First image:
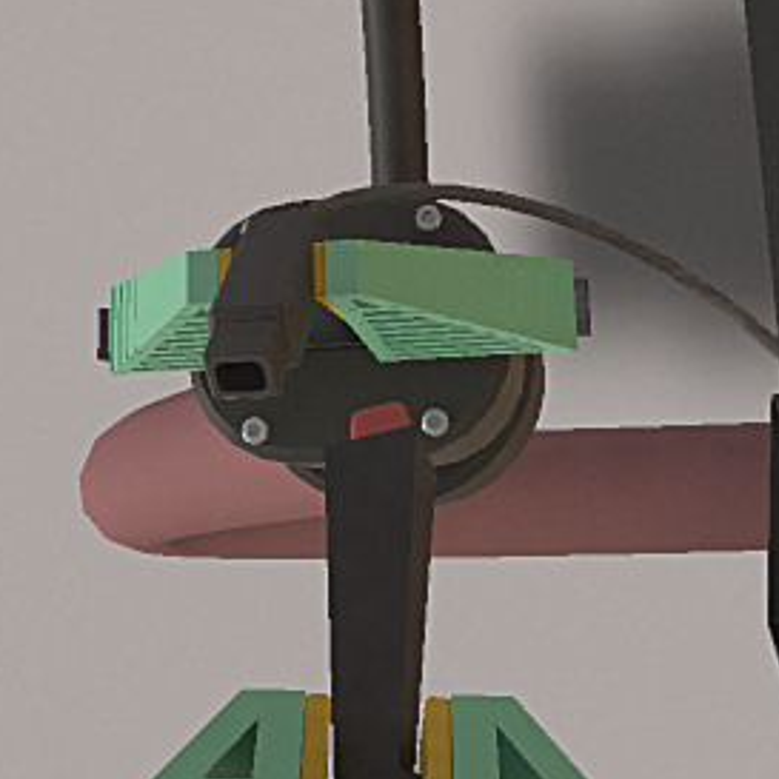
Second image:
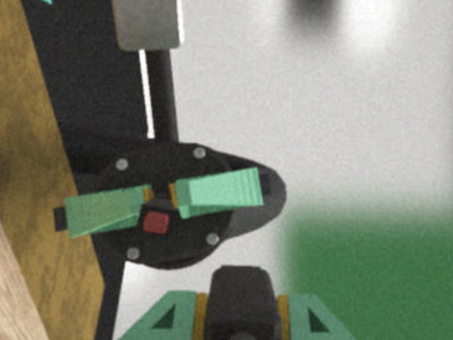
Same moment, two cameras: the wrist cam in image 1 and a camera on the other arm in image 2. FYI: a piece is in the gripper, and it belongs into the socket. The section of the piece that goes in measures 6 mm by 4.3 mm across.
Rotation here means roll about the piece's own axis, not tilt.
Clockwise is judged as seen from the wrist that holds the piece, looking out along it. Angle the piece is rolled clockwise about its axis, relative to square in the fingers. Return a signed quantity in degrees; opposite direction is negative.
-20.1
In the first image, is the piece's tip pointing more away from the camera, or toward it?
away
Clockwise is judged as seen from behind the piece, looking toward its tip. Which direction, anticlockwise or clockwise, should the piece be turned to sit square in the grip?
clockwise
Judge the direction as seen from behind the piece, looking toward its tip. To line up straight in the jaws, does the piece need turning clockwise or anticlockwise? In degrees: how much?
clockwise, 20.1°
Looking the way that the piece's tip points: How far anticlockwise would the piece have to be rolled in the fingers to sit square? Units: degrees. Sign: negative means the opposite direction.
-20.1
